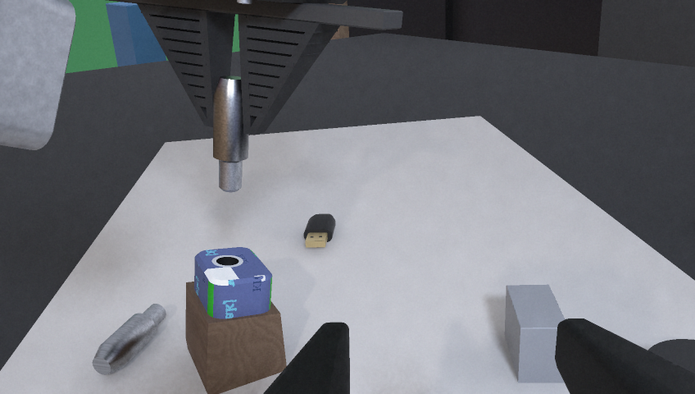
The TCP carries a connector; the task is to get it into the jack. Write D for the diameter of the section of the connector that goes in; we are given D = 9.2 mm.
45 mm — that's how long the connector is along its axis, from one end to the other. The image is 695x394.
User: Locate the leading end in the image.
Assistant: (230, 189)
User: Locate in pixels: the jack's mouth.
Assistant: (227, 261)
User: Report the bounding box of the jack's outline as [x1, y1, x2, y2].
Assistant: [216, 256, 238, 265]
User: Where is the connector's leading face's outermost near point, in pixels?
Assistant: (230, 192)
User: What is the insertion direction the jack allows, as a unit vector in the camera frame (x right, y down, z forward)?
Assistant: [-0.09, 0.95, 0.28]
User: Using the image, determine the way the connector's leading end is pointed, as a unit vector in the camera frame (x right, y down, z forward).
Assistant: [-0.08, 0.94, 0.33]
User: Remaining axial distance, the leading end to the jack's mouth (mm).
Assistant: 31.3 mm
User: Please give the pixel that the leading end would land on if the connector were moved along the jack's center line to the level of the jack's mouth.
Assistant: (227, 261)
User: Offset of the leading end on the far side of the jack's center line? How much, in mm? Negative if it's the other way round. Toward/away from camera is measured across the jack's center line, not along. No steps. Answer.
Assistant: +0.1
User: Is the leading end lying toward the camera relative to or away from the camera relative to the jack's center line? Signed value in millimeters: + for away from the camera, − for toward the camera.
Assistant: +0.1
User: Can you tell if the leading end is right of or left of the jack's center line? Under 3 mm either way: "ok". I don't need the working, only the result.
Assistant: ok
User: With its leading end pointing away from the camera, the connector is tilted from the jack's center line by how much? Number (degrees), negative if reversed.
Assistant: +2
